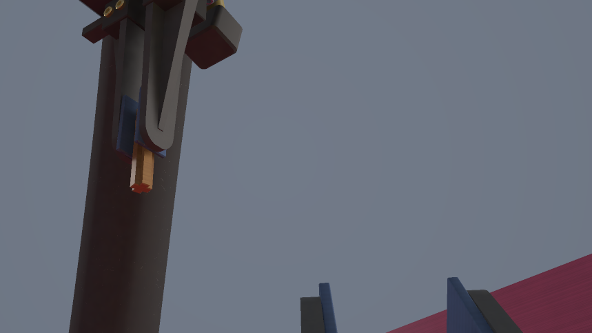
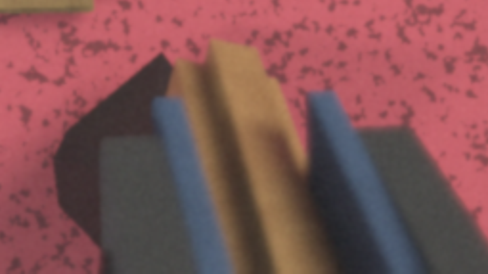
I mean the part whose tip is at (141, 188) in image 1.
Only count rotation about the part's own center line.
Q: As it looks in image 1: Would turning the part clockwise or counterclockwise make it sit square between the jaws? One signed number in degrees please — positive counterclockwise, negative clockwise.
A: -14.9
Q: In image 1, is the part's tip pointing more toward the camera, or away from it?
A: Toward
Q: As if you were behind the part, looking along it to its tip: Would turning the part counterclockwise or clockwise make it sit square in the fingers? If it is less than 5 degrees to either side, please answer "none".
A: Counterclockwise
